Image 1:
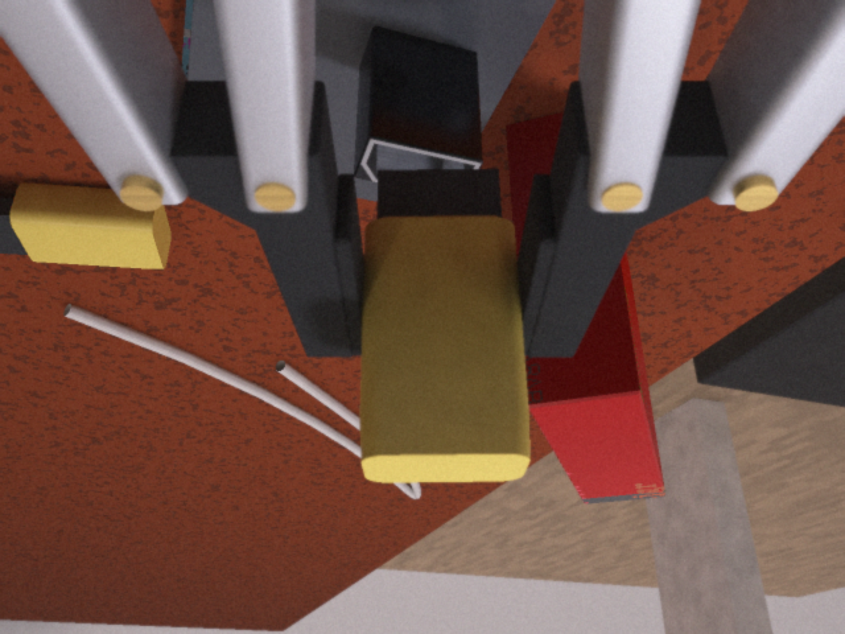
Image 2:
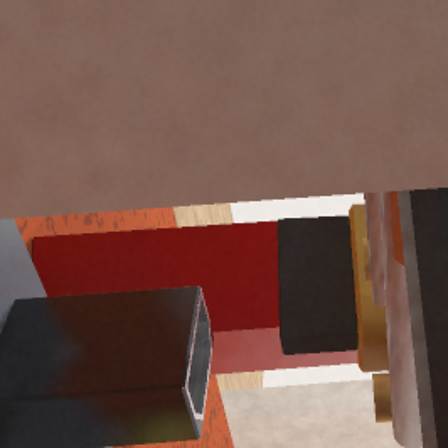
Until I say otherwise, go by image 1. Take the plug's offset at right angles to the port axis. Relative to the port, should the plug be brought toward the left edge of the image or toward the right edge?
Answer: It should be brought toward the left edge.

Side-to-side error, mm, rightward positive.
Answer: 4 mm

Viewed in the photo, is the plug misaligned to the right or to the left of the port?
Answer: Right

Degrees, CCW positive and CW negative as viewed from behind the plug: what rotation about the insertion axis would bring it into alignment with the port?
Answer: -18°

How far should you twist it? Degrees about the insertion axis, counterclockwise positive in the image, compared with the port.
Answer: -18

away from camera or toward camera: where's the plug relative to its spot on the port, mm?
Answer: toward camera, 14 mm

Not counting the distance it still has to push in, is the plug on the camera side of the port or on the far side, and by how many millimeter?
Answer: On the camera side, 14 mm.

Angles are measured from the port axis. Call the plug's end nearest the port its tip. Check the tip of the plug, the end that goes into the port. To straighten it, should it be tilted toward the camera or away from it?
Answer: Away from it
